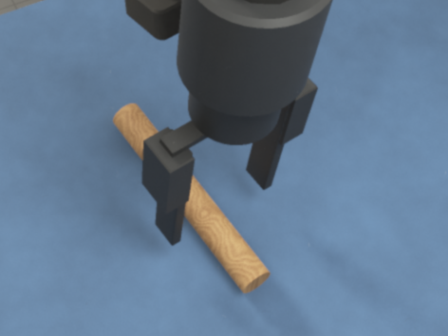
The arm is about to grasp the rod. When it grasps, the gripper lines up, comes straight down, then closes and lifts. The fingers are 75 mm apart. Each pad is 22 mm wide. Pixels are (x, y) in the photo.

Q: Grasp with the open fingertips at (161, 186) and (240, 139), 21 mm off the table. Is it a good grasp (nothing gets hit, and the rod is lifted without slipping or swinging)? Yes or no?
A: No
